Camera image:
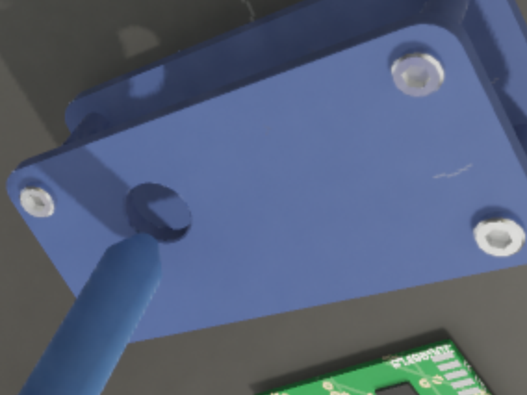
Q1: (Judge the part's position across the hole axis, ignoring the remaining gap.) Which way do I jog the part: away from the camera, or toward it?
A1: toward
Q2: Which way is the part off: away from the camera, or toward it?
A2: away
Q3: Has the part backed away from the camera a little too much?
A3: Yes
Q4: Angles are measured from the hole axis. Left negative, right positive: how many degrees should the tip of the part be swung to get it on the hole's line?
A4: 2°
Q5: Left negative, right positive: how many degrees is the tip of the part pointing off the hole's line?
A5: -2°
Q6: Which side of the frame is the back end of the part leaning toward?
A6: Right
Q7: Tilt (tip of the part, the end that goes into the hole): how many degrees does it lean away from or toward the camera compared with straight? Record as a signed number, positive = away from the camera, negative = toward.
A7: -2°
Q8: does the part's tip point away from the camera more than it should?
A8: no
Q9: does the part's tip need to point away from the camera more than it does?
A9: yes
